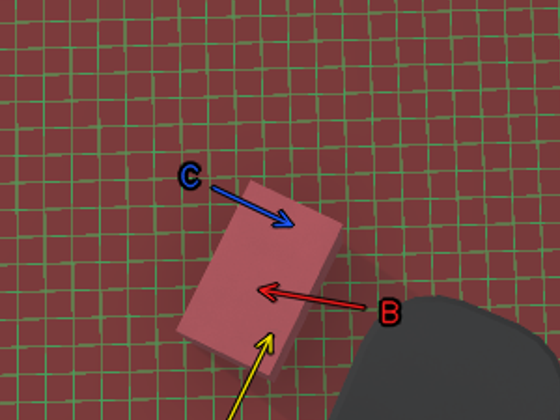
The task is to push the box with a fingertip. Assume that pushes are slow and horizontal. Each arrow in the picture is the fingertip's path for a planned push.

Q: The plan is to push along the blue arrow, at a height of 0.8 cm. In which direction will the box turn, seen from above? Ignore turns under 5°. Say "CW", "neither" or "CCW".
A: CW
